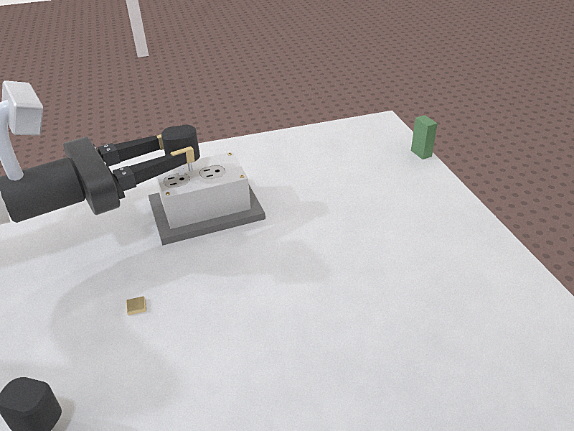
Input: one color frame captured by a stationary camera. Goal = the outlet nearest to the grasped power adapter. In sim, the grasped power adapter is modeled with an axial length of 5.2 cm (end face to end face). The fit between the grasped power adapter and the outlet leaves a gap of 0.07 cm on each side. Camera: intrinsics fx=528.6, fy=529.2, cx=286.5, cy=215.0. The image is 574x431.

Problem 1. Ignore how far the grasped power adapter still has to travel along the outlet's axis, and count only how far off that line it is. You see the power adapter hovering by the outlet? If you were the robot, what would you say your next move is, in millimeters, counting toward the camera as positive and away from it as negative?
+5.2 mm

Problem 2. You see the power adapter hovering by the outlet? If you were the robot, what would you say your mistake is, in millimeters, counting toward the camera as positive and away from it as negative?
-5.2 mm

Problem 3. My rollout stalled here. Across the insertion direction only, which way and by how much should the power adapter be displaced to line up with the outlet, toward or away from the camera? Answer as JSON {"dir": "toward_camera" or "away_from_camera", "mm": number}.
{"dir": "toward_camera", "mm": 5.2}

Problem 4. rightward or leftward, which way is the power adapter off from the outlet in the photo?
rightward

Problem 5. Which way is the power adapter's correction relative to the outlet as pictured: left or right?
Left

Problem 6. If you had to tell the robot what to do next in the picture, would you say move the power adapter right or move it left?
I'd say move it left.
